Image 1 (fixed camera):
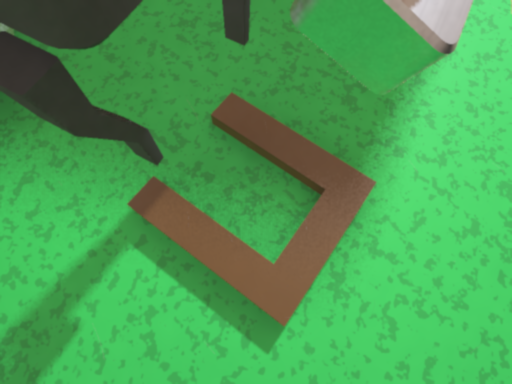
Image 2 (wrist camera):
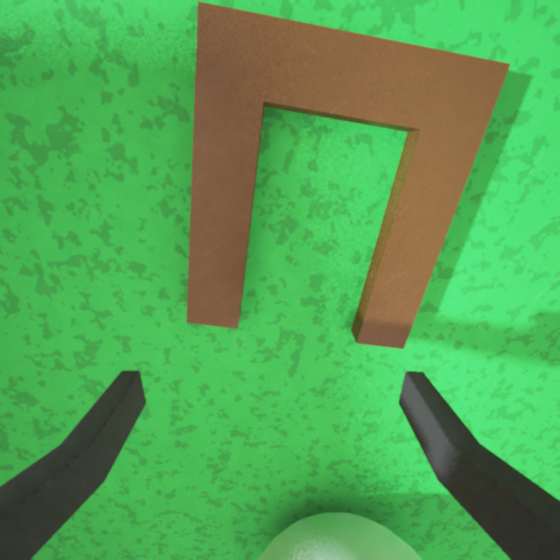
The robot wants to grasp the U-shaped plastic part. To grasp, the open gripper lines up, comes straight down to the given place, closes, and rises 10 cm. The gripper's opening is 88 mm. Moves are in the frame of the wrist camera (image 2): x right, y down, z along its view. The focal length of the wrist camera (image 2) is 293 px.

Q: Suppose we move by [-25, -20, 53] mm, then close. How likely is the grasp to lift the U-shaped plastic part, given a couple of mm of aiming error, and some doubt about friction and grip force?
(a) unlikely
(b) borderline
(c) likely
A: c
